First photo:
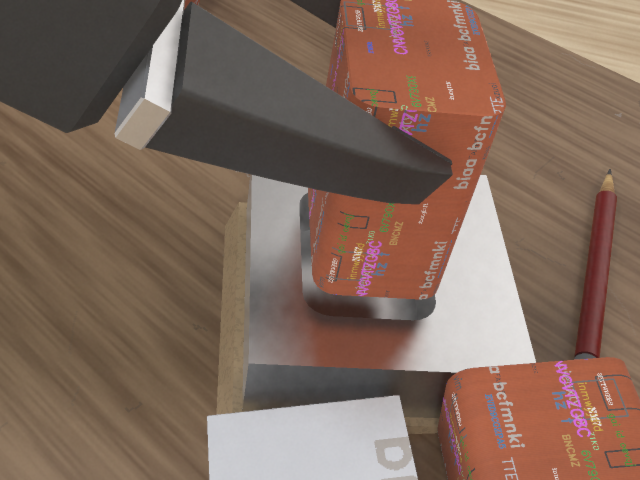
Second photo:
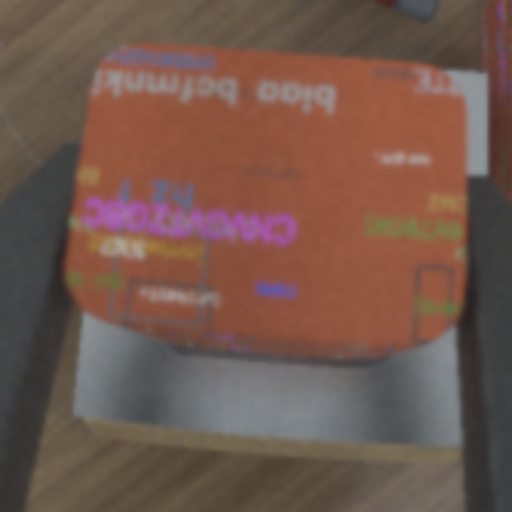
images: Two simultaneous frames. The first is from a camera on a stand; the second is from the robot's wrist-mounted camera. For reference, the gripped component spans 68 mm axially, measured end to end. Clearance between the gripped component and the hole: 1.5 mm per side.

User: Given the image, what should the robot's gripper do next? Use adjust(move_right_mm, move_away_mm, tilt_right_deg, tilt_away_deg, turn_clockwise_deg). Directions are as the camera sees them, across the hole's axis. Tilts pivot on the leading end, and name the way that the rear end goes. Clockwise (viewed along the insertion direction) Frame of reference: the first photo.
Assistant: adjust(-0.3, -0.1, 0, 0, 0)
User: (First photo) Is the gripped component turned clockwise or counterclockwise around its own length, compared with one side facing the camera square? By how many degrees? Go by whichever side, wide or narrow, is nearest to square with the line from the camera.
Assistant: counterclockwise, 15°
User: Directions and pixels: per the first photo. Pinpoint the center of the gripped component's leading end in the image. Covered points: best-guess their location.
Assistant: x=370, y=234
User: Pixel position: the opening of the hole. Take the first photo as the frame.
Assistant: x=364, y=250
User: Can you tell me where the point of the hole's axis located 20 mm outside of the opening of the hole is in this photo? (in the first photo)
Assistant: x=376, y=206
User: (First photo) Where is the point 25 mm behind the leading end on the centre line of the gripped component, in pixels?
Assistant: x=385, y=175
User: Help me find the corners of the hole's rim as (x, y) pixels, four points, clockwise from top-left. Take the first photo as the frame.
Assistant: x=298, y=187, x=417, y=196, x=439, y=321, x=303, y=314
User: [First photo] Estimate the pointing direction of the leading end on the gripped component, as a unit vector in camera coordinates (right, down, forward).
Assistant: [-0.14, 0.69, 0.71]
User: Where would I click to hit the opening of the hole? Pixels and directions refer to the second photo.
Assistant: x=277, y=267
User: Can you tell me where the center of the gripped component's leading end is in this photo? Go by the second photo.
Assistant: x=277, y=261
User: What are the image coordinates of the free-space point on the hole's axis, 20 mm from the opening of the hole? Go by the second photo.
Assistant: x=276, y=254
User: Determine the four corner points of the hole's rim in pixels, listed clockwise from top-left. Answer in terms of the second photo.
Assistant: x=162, y=164, x=407, y=183, x=398, y=370, x=142, y=350
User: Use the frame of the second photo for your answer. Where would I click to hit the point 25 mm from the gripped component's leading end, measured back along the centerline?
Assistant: x=275, y=242
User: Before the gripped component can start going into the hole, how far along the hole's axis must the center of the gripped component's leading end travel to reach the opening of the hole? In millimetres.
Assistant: 7.4 mm
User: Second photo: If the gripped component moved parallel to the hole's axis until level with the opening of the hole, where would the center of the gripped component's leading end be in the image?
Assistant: x=277, y=265
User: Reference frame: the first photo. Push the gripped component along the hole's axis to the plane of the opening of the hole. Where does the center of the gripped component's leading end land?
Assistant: x=366, y=250
